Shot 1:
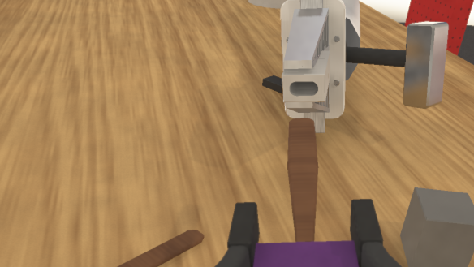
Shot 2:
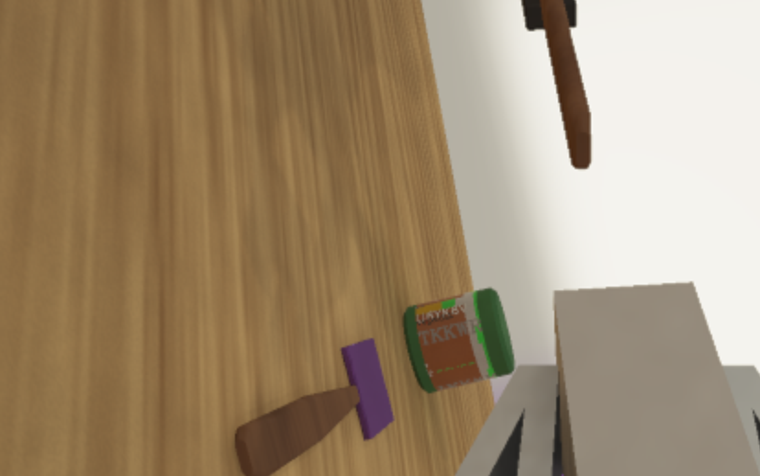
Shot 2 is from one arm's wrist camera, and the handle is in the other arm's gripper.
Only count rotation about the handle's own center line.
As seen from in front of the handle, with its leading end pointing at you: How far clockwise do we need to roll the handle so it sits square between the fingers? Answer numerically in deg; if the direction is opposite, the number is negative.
0.0
